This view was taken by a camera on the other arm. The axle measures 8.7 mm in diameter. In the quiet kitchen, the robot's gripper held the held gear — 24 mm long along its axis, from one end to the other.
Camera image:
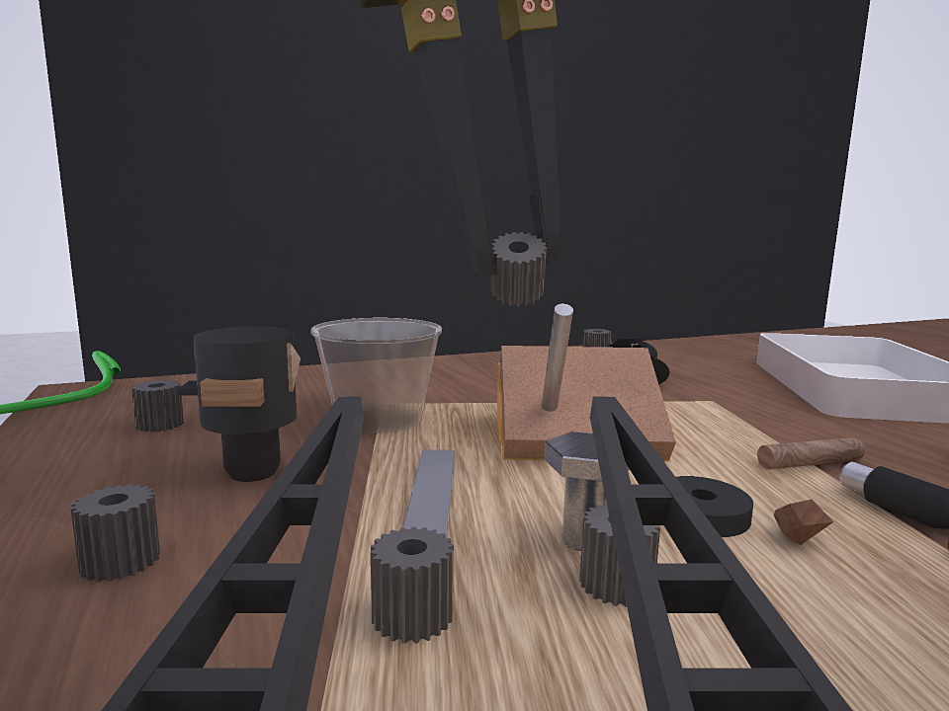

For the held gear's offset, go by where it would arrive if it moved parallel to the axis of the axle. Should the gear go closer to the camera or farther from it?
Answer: Closer

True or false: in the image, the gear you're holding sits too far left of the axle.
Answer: True

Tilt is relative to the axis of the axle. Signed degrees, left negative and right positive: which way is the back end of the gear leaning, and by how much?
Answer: -2.2°

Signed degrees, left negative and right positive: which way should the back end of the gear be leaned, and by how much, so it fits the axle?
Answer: +2.2°

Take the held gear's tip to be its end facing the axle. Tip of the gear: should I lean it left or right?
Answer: Left.
